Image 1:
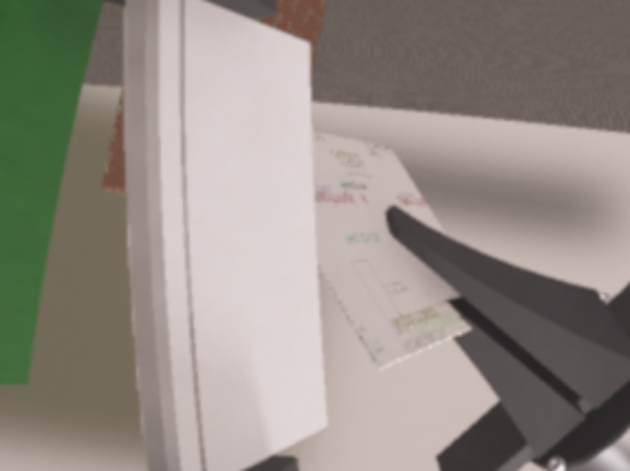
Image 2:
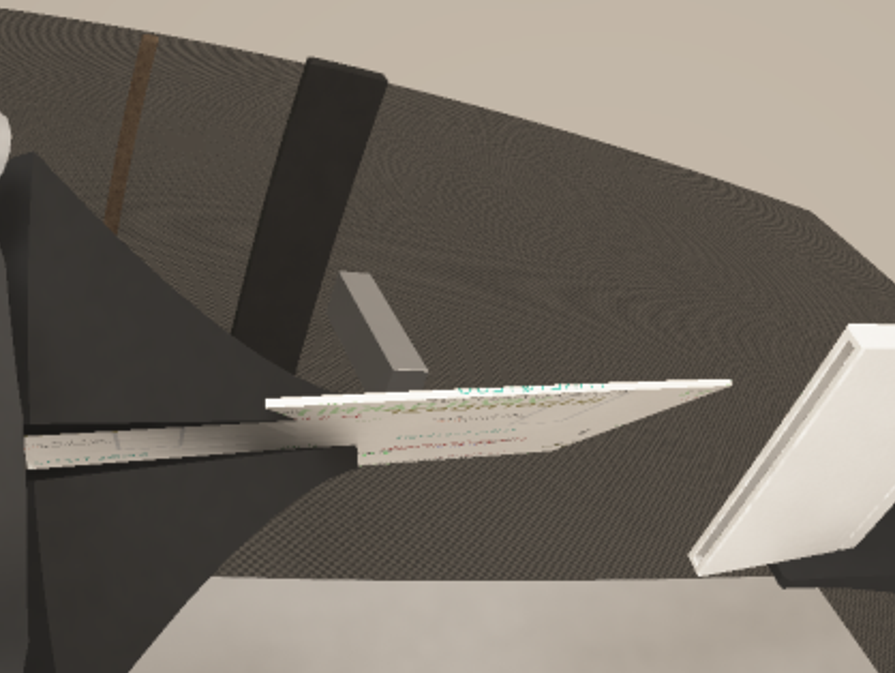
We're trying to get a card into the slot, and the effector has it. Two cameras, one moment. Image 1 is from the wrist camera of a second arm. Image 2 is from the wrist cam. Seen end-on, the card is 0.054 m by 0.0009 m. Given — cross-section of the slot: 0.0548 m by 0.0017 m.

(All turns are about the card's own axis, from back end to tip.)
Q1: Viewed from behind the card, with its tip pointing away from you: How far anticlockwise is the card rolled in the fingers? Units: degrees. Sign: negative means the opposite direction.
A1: 9
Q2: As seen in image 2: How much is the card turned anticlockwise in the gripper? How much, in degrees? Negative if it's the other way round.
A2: 9
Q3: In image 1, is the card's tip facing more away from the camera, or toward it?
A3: Toward
